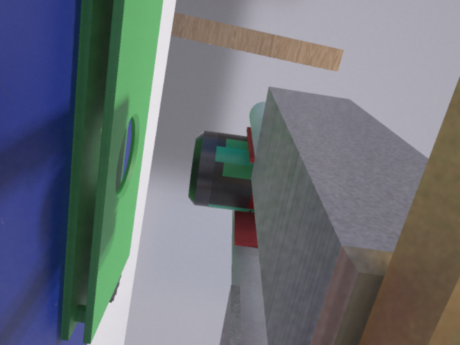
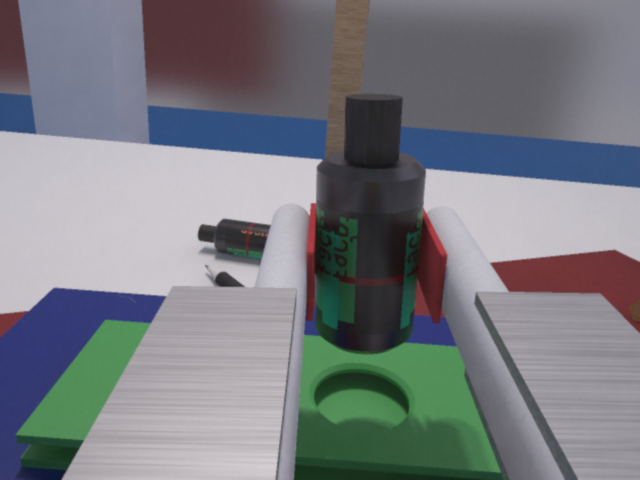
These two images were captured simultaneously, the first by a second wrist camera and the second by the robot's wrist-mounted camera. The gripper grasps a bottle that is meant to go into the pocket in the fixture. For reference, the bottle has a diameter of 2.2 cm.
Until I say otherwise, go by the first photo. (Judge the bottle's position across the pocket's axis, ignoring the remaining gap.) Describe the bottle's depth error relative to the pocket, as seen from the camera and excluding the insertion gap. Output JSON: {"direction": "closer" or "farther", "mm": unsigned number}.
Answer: {"direction": "closer", "mm": 3.1}
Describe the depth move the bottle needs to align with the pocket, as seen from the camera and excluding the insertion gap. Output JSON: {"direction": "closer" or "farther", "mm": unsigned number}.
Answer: {"direction": "farther", "mm": 3.1}
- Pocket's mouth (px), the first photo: (128, 156)
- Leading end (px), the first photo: (192, 166)
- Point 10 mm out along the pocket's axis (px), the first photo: (162, 163)
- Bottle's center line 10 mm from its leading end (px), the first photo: (226, 171)
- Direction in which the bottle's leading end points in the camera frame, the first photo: [-0.99, -0.13, -0.07]
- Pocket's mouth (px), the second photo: (362, 394)
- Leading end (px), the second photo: (363, 332)
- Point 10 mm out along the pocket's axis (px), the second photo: (366, 360)
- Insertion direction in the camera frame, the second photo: [-0.07, 0.92, 0.38]
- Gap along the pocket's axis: 19.2 mm
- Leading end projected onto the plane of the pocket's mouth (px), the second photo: (355, 400)
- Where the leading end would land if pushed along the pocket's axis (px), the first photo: (126, 154)
